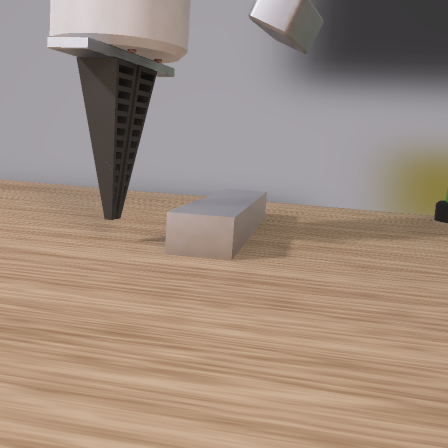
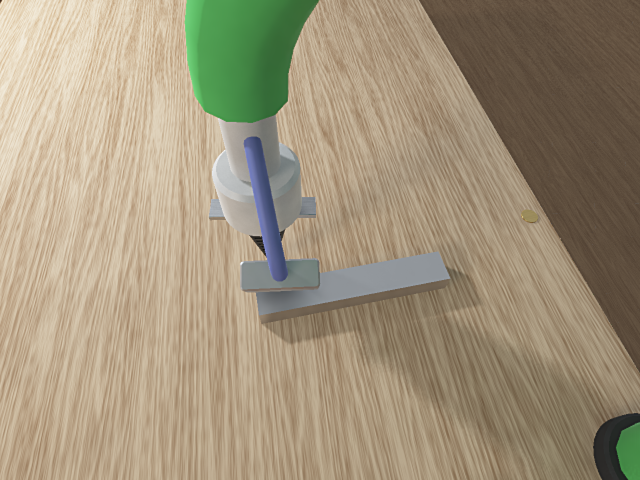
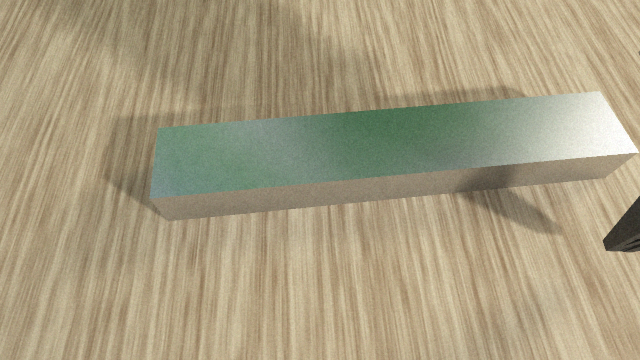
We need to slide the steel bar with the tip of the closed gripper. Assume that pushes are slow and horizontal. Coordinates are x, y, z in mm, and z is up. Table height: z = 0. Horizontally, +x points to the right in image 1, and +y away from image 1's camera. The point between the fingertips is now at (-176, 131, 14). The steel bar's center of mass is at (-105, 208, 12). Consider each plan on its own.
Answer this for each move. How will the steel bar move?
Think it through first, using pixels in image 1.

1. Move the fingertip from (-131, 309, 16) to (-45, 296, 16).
Center of mass: (228, 215)
Path: (199, 197) to (294, 204)
Looking along the push, its line passes 96 mm left of the center of mass.
Pushing on the left turns it clockwise.
Answer: It slides, and turns clockwise by about 25° (seen from above).

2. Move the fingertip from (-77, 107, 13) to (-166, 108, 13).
Center of mass: (228, 215)
Path: (277, 236) to (123, 225)
Looking along the push, its line passes 101 mm left of the center of mass.
Pushing on the left turns it clockwise.
Answer: It slides, and turns clockwise by about 25° (seen from above).
